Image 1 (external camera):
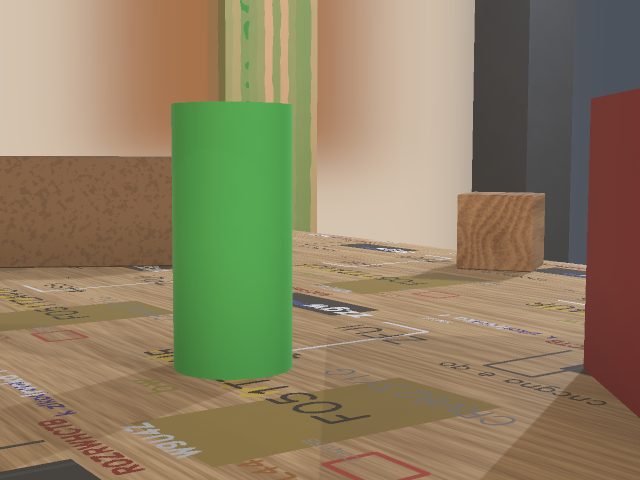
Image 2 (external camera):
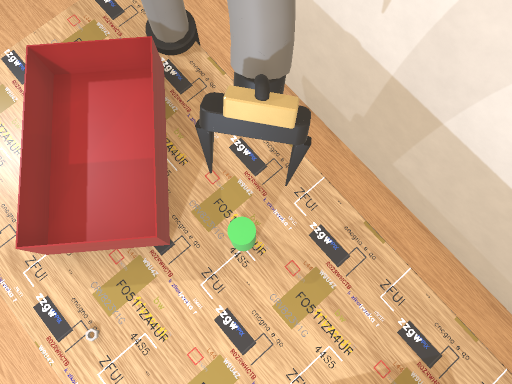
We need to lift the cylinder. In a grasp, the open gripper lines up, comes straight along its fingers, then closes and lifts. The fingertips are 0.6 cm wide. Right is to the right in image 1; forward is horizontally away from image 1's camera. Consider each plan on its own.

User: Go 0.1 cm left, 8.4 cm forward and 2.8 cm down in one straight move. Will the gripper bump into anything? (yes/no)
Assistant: no

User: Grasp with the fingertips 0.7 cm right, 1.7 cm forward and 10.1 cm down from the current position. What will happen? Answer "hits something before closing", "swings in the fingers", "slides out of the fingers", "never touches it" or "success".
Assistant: never touches it

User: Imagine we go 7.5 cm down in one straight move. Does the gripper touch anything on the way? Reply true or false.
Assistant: false

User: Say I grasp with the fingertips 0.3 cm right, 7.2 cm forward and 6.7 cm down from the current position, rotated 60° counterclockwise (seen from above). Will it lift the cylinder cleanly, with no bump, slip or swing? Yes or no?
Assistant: Yes

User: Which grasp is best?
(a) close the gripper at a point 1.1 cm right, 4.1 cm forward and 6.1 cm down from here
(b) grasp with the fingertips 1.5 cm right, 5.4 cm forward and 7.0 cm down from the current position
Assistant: (b)

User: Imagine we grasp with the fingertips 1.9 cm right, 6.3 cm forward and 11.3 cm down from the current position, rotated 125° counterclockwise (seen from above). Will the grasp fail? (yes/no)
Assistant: no
